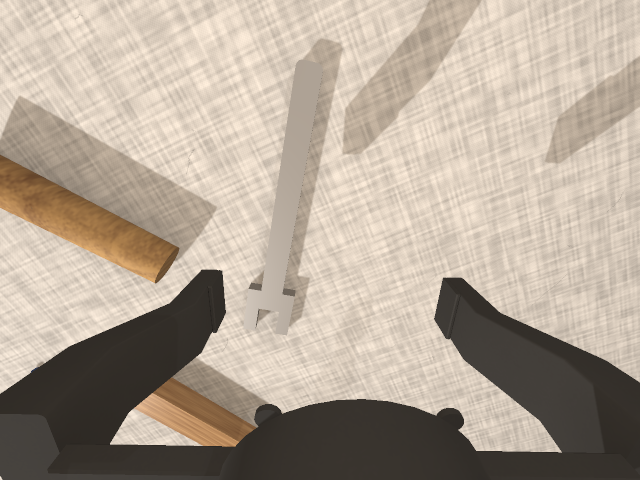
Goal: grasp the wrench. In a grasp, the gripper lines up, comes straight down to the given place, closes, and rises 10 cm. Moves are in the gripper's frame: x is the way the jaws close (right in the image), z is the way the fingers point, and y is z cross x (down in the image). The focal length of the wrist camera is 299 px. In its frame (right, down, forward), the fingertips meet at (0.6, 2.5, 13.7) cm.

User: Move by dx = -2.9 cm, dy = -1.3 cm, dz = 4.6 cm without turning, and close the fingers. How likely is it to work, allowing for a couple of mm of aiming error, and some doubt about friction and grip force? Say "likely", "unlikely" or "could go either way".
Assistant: could go either way

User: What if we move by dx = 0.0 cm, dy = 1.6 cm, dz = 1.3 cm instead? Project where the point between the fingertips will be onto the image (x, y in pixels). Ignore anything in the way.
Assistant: (329, 309)

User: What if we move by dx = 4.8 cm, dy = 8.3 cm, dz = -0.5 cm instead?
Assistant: (411, 433)

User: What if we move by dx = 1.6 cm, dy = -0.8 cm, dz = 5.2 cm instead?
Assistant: (355, 239)

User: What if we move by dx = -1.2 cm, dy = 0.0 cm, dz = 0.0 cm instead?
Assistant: (306, 294)
